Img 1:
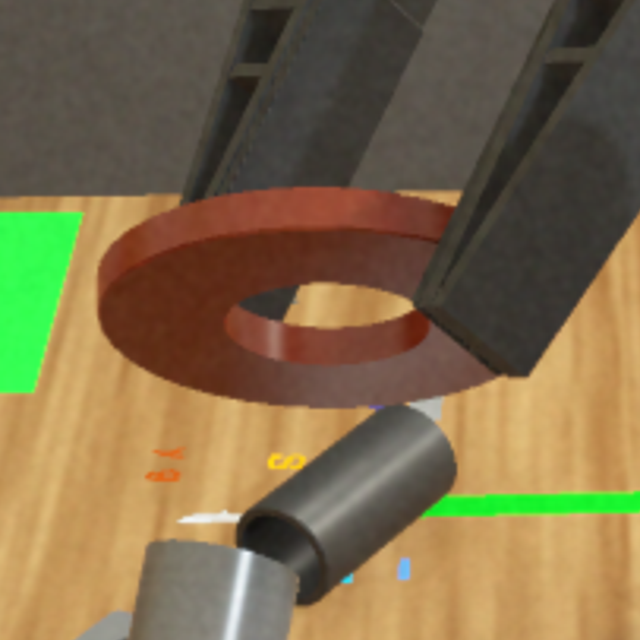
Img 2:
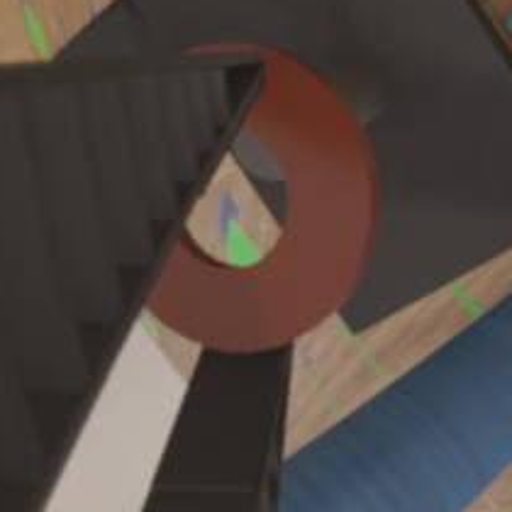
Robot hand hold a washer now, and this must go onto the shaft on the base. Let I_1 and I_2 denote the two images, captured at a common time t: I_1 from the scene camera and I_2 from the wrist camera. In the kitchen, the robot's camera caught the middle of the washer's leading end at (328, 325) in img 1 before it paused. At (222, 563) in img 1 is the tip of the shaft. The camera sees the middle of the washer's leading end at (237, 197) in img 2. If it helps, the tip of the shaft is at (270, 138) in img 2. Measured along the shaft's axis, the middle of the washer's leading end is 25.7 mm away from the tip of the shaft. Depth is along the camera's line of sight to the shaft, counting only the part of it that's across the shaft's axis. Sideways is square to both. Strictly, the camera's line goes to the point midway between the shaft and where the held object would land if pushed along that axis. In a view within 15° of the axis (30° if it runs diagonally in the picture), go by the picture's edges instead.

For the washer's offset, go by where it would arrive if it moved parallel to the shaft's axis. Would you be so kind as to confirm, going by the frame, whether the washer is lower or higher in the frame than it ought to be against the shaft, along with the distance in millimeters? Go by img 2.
Lower, 5 mm
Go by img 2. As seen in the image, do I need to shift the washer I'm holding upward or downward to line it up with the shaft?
upward
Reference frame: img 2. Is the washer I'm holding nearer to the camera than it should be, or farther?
It's nearer than it should be.
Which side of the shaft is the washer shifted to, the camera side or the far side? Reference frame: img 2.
The camera side, 2 mm.
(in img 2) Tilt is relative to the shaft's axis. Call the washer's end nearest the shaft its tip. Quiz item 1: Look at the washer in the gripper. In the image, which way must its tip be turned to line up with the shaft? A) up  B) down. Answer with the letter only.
A
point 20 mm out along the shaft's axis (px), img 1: (260, 368)
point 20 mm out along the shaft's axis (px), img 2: (223, 164)
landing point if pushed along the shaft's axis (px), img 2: (295, 158)
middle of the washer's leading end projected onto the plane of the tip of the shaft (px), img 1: (281, 576)
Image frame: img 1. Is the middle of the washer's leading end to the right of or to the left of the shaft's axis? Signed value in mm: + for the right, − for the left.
6
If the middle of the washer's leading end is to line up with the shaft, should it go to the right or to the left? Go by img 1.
left
